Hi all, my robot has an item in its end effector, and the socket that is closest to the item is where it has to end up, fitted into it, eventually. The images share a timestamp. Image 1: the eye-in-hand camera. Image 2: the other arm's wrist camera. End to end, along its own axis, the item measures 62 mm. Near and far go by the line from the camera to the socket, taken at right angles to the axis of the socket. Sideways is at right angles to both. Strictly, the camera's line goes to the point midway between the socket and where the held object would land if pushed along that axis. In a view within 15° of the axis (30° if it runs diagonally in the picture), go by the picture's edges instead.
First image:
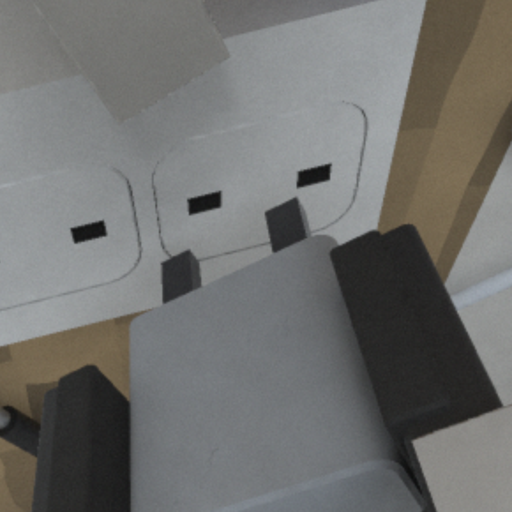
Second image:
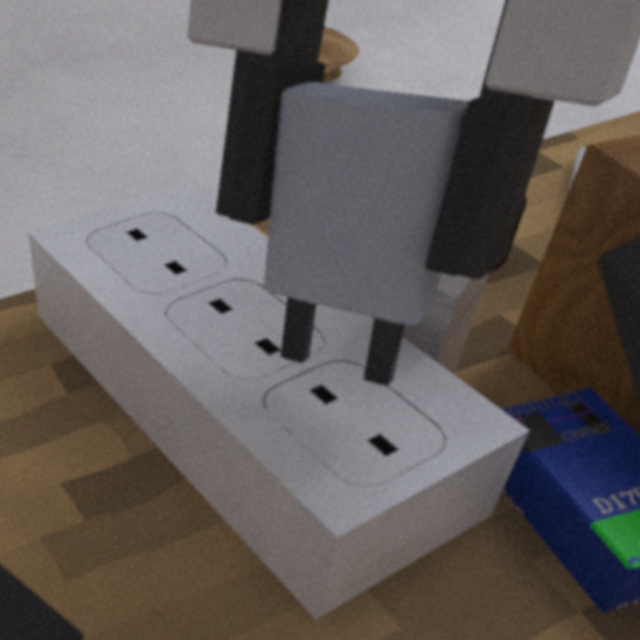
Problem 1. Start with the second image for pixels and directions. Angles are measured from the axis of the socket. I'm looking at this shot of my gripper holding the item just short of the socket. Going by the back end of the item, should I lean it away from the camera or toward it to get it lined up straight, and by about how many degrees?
Toward the camera, 13°
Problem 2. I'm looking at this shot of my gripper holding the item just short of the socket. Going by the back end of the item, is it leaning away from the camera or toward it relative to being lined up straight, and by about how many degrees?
Away from the camera, 13°
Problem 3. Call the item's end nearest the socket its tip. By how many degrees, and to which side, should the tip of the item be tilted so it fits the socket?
3° to the left
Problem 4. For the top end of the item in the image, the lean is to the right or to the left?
left
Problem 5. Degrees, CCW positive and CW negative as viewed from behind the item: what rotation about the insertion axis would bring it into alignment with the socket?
-25°
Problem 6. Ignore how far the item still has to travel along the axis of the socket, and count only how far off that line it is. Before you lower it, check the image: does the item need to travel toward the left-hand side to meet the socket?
No
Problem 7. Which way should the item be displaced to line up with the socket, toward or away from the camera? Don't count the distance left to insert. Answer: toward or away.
toward
